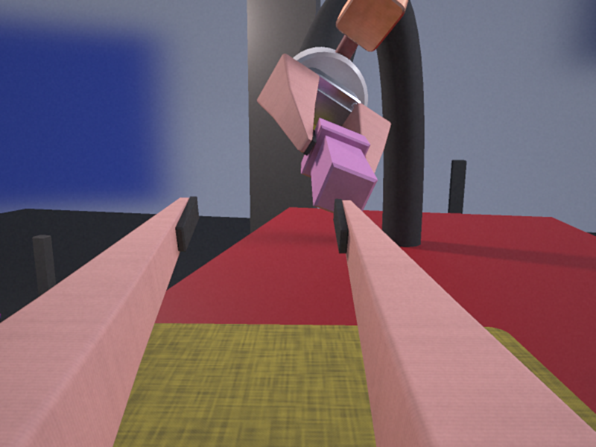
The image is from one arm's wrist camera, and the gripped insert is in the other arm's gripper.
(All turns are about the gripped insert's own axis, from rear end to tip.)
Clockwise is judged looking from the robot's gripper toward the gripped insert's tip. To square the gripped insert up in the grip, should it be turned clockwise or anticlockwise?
Anticlockwise
